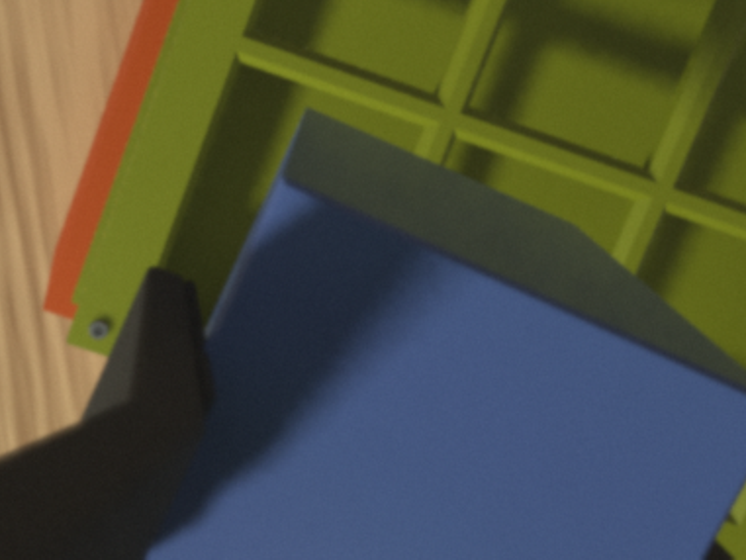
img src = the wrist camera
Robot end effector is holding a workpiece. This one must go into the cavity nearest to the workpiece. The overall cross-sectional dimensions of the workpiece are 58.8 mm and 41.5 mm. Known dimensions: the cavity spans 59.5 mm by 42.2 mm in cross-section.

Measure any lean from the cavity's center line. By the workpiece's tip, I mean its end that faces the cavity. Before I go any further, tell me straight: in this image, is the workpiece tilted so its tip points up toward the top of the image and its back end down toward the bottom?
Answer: No
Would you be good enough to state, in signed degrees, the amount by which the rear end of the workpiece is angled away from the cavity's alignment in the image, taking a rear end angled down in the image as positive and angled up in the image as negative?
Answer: -4°
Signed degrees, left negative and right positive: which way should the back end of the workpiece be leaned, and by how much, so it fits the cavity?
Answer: +13°
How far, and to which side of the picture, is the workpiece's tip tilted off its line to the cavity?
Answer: 13° to the right
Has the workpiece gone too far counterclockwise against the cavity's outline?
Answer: No
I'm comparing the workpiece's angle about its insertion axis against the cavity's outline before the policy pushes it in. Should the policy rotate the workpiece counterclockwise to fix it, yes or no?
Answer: Yes.
